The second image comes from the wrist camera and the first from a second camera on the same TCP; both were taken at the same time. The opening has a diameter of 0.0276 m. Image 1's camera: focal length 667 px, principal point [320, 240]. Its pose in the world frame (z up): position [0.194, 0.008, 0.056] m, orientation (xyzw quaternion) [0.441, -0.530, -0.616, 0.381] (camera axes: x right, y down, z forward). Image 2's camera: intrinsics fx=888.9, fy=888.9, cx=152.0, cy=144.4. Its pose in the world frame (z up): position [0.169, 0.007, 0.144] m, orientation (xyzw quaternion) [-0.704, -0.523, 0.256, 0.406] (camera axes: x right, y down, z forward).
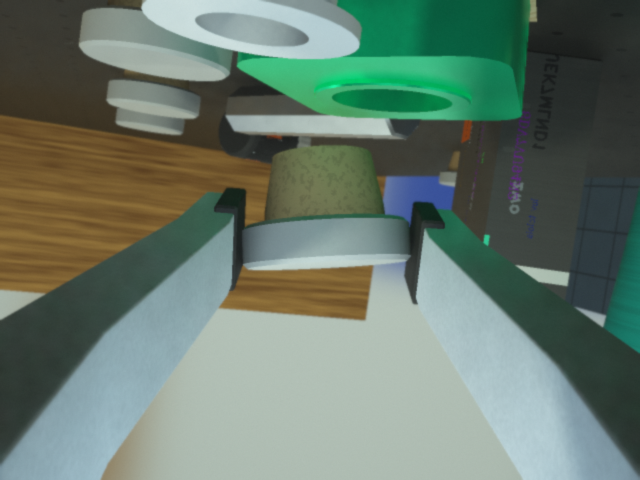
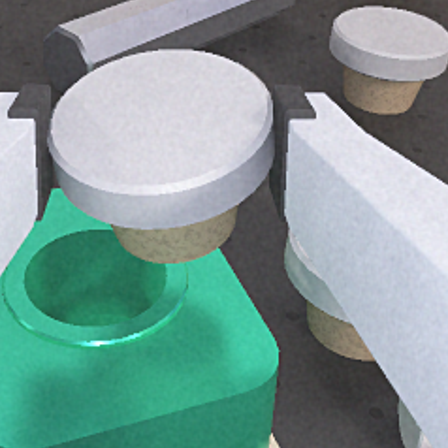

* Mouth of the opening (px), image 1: [391, 101]
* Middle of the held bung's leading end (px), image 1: [321, 156]
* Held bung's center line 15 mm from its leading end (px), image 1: [324, 220]
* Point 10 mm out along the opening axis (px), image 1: [388, 145]
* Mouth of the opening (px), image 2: [95, 274]
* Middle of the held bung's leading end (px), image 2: [174, 217]
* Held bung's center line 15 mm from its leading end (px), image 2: [165, 156]
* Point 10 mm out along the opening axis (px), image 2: [93, 234]
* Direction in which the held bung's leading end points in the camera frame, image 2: [0.13, 0.76, 0.64]
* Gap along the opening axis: 13.6 mm
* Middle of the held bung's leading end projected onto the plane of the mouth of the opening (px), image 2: [173, 272]
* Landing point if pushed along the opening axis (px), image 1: [325, 97]
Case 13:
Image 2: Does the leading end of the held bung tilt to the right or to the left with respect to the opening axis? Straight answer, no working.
Right
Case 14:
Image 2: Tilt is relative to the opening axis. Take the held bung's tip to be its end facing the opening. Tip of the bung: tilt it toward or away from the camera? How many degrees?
Toward, 6°
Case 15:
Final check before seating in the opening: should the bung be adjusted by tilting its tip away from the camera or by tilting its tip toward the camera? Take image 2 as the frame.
It should be adjusted by tilting its tip 6° toward the camera.
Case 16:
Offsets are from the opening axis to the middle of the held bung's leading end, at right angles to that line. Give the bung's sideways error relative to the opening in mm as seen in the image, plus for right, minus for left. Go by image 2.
+15.1 mm
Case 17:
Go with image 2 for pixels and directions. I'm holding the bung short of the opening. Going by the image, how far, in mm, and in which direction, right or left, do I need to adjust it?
15.1 mm, left
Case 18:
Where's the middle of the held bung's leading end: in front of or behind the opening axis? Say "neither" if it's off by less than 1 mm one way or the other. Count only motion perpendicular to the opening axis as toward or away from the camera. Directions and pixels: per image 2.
neither
